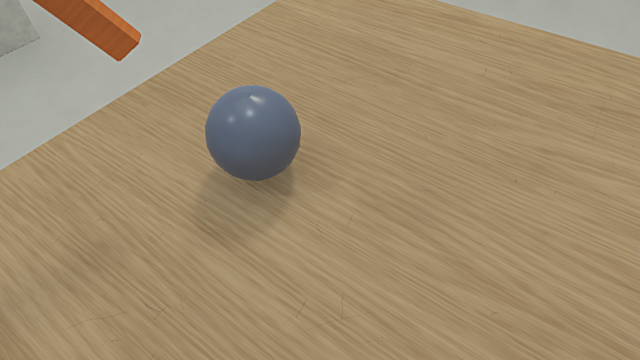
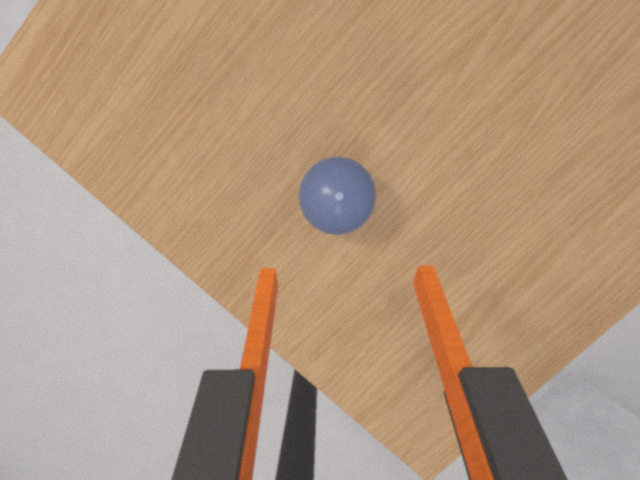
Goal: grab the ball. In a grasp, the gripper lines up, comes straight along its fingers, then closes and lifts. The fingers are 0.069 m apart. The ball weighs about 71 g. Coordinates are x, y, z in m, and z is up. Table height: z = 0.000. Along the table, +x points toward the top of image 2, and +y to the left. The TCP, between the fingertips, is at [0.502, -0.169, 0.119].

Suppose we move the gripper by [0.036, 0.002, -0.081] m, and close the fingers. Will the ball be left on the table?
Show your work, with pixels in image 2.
Open fingertips: [290, 201] and [380, 199]
Their height above the table: 0.037 m
Way in: clear.
The fingers overlap it by 0.023 m from their tips.
Width at the pads: 0.057 m
Once gripped, the pads press on it about 15° from head-on.
Weight: about 71 g
Center of mass: [337, 196]
The pads can hold that.
Answer: No
